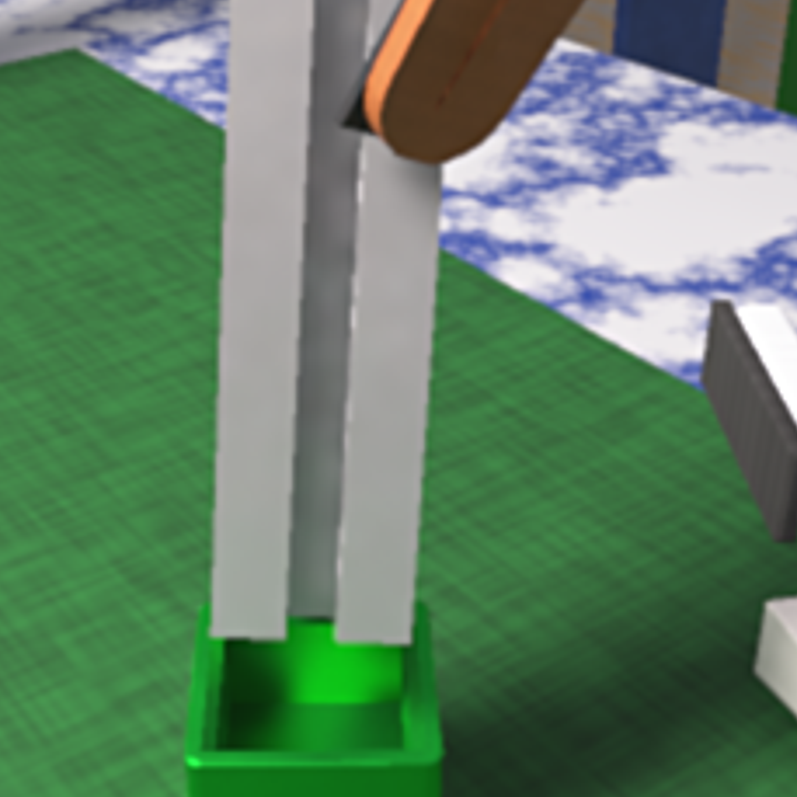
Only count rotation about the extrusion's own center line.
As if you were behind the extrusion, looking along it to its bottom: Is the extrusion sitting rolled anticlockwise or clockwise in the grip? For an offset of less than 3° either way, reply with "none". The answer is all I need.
Clockwise

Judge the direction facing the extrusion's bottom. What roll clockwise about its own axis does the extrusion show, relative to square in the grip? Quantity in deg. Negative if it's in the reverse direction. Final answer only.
-27
